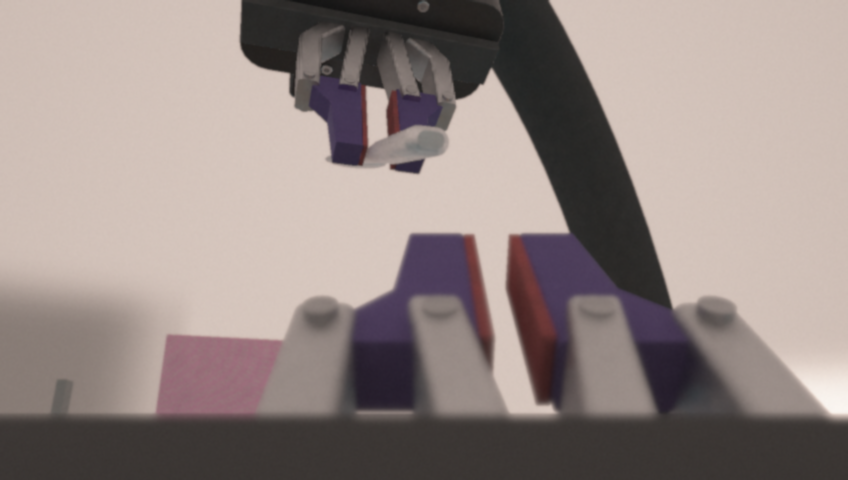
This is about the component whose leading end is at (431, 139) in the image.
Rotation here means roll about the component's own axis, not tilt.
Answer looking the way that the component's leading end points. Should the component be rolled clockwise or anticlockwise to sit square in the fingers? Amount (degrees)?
2° anticlockwise
